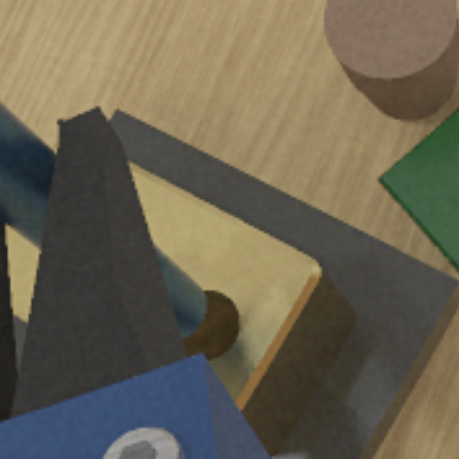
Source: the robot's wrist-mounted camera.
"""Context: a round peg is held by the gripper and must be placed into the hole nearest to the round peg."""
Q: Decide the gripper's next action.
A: Swing the round peg's back end 4° right and 7° toward the bottom of the picture, pivoting on its tip. Move the round peg 1.5 mm right. Then slide it straight in.
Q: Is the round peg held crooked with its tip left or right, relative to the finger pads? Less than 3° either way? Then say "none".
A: none
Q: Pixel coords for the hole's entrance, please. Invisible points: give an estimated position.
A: [205, 325]
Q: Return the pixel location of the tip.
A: [178, 311]
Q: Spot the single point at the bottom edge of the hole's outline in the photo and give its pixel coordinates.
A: [207, 360]
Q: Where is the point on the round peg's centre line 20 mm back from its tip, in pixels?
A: [118, 262]
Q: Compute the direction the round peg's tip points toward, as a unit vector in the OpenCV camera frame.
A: [0.48, 0.46, 0.75]
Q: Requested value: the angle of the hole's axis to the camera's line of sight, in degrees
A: 21
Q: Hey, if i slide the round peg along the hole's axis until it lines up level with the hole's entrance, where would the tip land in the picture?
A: [196, 324]
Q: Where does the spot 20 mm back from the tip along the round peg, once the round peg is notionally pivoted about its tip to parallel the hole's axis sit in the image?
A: [128, 278]
